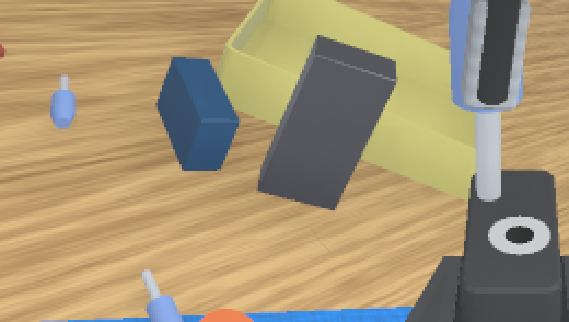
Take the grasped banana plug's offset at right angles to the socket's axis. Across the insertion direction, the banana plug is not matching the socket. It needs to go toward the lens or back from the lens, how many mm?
Toward the lens, 4.0 mm.

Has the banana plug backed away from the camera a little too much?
Yes

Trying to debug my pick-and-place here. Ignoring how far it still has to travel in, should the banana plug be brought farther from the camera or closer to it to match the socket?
Closer

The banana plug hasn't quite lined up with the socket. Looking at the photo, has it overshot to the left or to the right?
It has overshot to the left.
